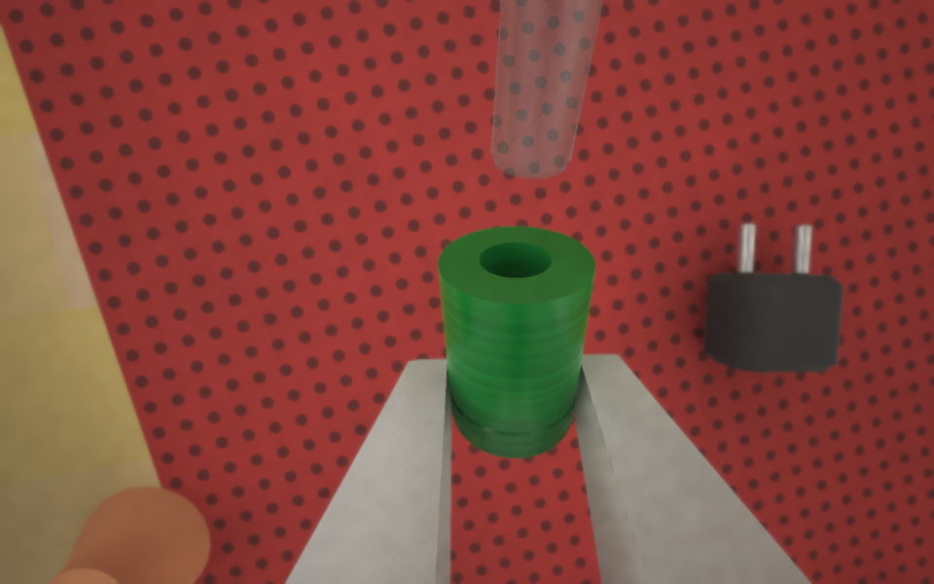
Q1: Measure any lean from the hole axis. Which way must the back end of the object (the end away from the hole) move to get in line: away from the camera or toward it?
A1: Away from the camera

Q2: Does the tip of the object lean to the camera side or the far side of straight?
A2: It leans to the far side, by 9°.

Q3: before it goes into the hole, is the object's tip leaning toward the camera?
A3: no

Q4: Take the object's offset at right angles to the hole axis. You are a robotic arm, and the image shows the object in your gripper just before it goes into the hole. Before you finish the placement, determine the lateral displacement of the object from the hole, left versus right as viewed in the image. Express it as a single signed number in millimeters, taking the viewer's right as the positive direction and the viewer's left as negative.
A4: +1 mm

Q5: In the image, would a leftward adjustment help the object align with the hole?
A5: Yes

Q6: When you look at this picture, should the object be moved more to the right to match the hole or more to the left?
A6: left

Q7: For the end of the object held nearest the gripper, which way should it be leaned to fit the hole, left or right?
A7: left
